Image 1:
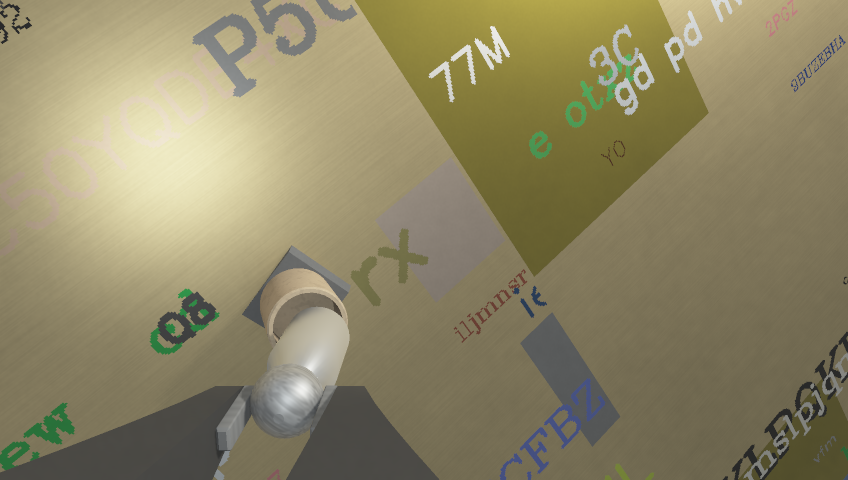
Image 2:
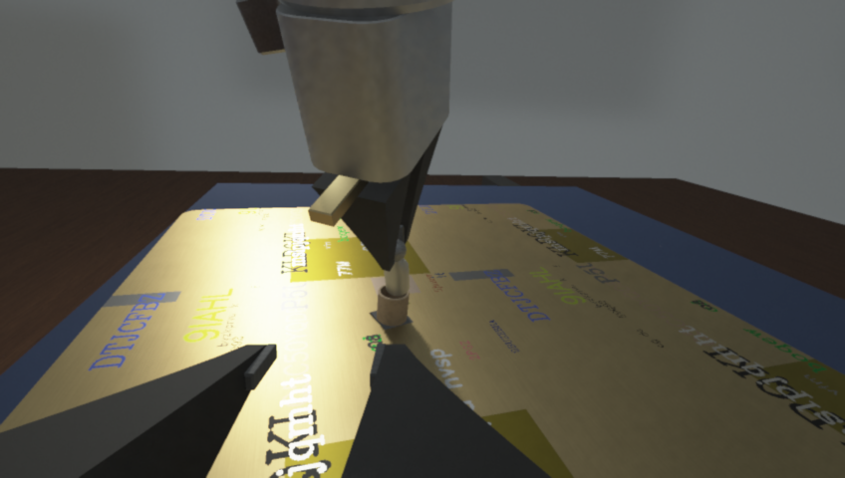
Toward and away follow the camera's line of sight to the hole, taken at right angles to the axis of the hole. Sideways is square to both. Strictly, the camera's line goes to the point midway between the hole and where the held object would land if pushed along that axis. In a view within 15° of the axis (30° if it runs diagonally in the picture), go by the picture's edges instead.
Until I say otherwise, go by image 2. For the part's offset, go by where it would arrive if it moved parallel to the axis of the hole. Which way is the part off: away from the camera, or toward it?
away
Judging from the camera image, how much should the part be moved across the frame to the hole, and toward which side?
2.2 mm toward the left
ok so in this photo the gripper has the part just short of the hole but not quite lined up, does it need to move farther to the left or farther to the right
farther to the left
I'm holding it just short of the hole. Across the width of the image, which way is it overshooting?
To the right.
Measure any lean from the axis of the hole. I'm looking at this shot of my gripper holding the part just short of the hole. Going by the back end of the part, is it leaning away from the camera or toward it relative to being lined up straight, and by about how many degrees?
Toward the camera, 19°
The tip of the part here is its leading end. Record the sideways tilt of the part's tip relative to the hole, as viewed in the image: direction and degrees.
Right, 7°
